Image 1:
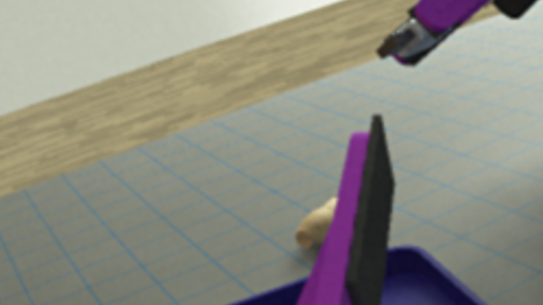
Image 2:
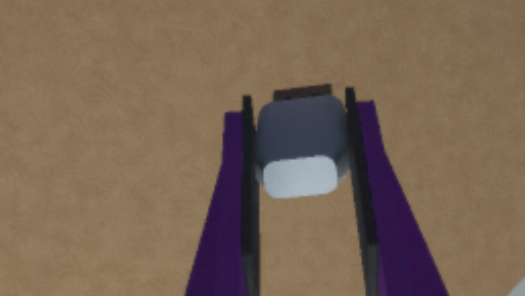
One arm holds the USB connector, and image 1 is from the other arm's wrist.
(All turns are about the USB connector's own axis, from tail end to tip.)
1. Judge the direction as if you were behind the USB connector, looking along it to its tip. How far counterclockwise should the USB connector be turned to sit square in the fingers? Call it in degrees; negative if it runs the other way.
-4
